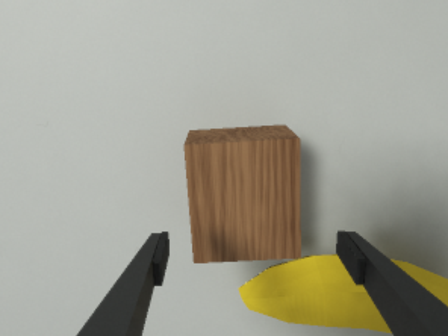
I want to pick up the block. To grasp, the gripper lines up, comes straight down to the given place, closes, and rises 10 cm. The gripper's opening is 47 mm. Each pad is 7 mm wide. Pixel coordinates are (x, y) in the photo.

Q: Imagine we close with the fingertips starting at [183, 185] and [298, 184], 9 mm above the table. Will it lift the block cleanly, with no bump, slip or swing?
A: Yes.
